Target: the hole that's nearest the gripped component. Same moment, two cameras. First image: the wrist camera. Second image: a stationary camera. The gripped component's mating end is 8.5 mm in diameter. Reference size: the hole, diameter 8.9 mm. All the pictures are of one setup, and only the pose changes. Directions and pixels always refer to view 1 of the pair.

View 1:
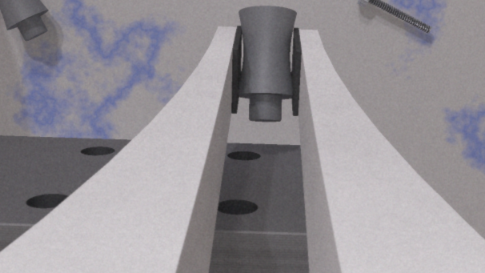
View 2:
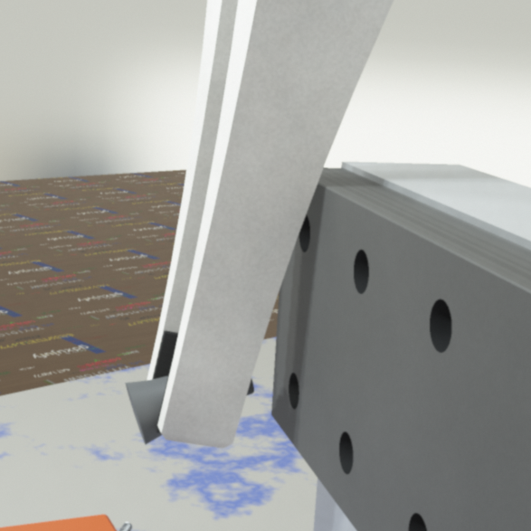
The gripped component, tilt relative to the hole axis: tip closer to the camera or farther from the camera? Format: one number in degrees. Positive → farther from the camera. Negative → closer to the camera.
-17

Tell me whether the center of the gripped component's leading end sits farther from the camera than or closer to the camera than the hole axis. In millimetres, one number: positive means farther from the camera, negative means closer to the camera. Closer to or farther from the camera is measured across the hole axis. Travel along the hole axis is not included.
-2
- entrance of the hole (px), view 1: (244, 155)
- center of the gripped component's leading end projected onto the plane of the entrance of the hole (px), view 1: (263, 158)

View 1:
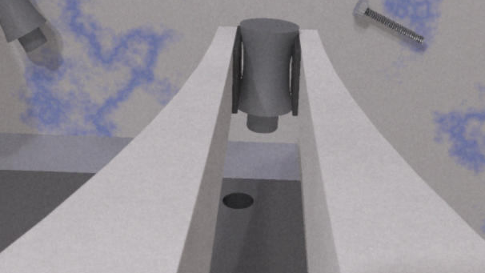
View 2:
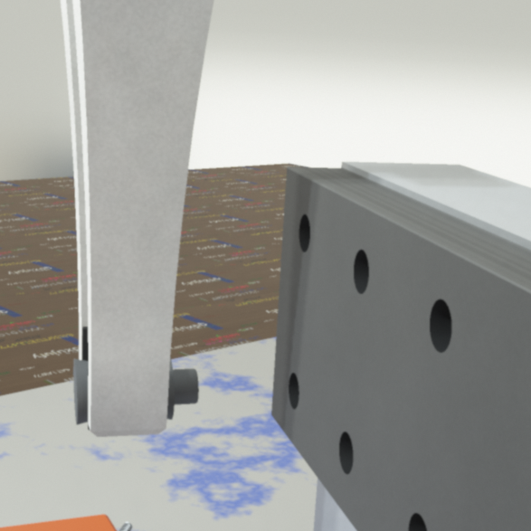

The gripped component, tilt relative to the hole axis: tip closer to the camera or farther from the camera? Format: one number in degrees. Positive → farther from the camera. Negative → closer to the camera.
-2

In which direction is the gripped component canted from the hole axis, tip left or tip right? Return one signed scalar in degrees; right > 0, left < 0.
-2
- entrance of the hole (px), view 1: (238, 200)
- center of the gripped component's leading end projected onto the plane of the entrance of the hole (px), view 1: (259, 201)

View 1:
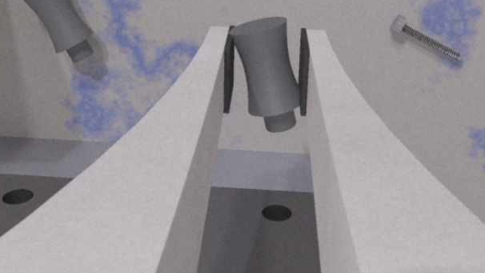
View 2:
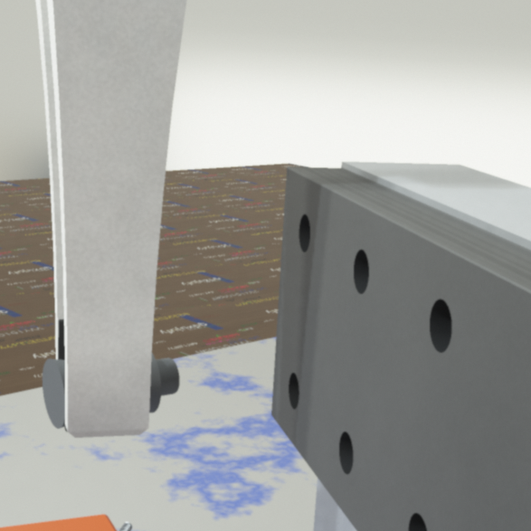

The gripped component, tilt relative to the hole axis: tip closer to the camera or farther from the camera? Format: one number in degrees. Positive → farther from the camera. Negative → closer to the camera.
-2

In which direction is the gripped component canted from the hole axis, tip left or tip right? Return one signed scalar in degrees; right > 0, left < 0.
15

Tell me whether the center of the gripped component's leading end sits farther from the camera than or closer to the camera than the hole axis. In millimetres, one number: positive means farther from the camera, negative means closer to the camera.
-5
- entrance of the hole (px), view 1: (276, 212)
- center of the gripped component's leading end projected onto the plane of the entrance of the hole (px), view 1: (277, 221)

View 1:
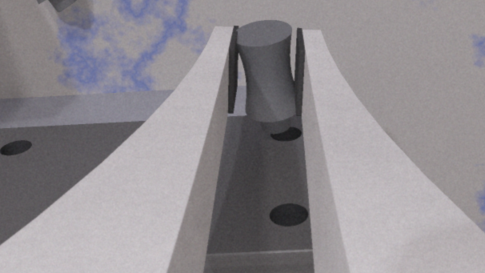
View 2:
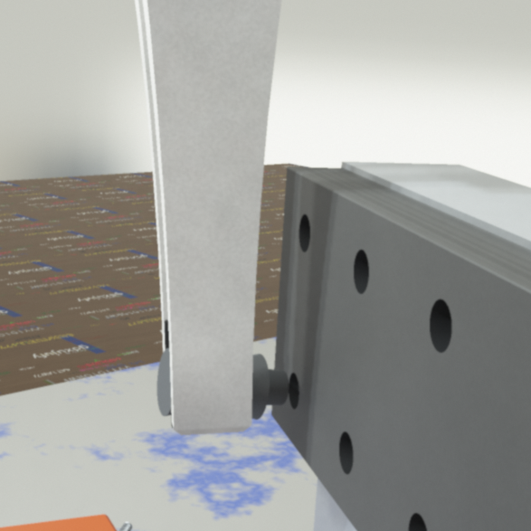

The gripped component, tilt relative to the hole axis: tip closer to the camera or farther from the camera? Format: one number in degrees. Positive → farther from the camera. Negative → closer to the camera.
6

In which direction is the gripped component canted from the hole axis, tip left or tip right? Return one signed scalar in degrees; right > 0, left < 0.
4

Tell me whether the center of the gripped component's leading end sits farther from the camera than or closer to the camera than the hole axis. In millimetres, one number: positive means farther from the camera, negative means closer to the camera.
-2
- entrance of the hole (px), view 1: (285, 133)
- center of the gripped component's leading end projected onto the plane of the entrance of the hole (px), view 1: (277, 137)

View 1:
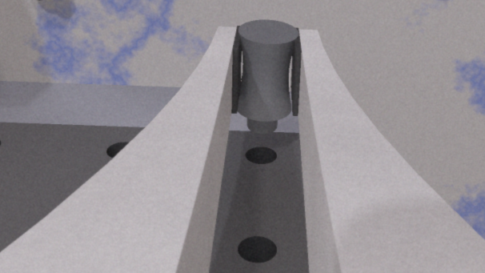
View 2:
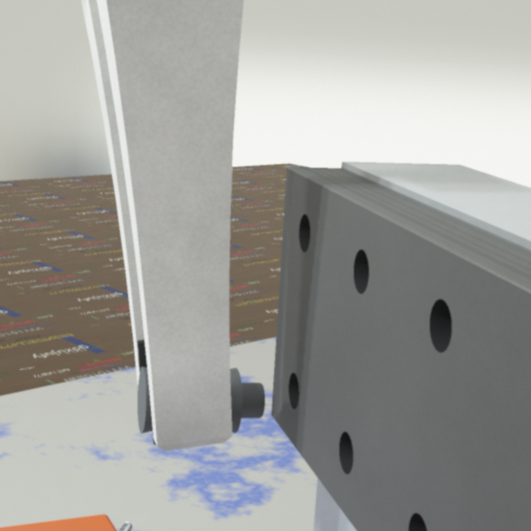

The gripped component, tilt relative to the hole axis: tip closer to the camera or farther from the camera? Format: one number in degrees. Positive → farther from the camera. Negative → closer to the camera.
2

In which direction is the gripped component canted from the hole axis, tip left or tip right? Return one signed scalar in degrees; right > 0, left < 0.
-2

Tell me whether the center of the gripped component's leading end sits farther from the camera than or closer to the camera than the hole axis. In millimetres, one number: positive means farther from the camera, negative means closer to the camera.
2
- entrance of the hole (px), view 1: (261, 155)
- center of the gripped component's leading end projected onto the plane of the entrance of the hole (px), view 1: (261, 151)

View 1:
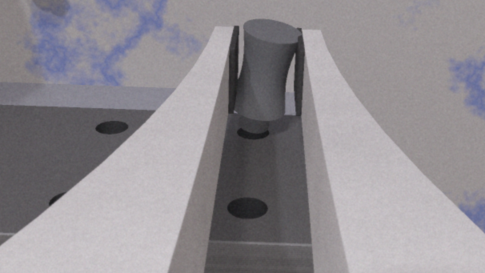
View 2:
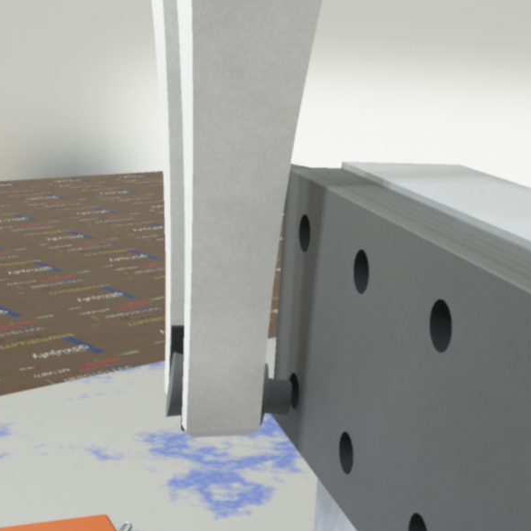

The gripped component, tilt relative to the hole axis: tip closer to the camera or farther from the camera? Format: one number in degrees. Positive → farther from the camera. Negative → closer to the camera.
6

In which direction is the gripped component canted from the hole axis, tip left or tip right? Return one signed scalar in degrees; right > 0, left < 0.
-9

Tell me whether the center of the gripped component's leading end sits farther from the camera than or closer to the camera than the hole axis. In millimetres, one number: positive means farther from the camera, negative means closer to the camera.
2
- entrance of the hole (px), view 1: (253, 132)
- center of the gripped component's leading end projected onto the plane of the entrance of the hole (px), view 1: (253, 129)
